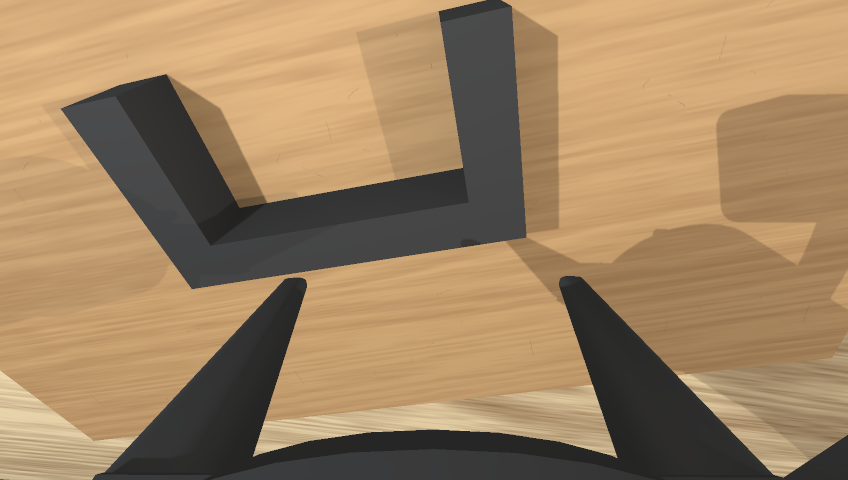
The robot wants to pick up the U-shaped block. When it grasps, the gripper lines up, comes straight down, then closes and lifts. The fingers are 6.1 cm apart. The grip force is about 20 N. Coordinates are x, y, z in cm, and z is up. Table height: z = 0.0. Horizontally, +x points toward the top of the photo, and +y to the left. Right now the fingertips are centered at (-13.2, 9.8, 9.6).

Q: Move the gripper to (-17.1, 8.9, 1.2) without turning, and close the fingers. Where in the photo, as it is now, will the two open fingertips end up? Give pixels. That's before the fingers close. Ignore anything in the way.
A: (384, 226) and (513, 225)

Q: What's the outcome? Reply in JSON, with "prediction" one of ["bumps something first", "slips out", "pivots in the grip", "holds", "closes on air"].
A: {"prediction": "bumps something first"}

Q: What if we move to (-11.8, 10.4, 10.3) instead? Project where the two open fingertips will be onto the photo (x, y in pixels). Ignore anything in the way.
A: (258, 251) and (553, 249)

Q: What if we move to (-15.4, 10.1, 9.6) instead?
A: (307, 341) and (530, 341)

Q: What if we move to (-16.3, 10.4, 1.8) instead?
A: (348, 219) and (484, 217)

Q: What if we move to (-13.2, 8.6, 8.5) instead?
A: (360, 256) and (592, 254)
